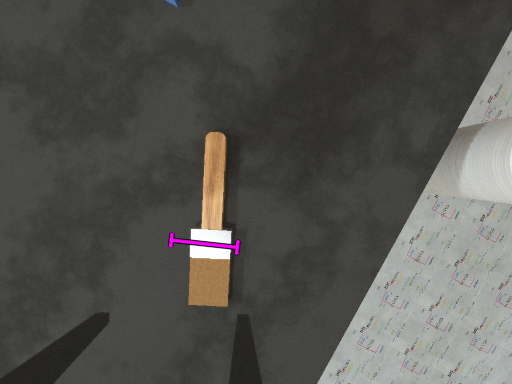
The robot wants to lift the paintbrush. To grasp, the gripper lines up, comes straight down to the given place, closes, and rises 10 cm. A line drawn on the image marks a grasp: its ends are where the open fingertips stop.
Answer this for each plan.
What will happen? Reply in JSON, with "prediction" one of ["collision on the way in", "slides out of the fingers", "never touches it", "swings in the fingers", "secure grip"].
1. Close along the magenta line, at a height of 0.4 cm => {"prediction": "secure grip"}
